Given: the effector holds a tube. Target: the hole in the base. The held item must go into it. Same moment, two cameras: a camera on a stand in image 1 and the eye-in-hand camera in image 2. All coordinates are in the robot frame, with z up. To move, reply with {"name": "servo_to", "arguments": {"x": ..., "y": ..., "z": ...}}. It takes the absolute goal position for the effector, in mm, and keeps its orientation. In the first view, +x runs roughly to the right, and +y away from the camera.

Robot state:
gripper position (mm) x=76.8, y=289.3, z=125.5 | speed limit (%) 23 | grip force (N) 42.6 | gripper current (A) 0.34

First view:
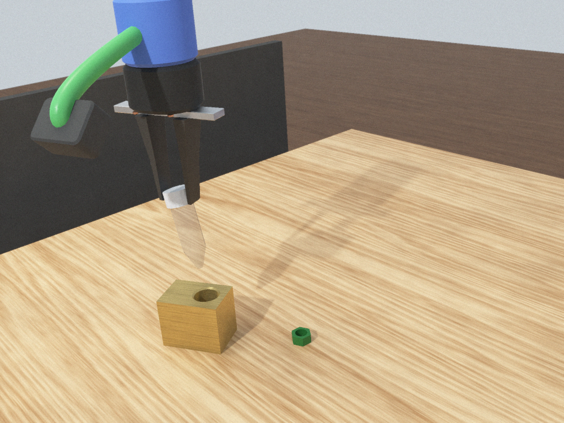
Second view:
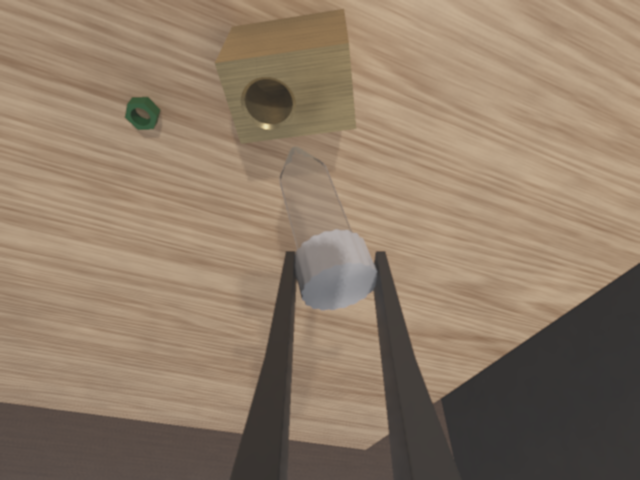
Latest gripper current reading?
0.34 A
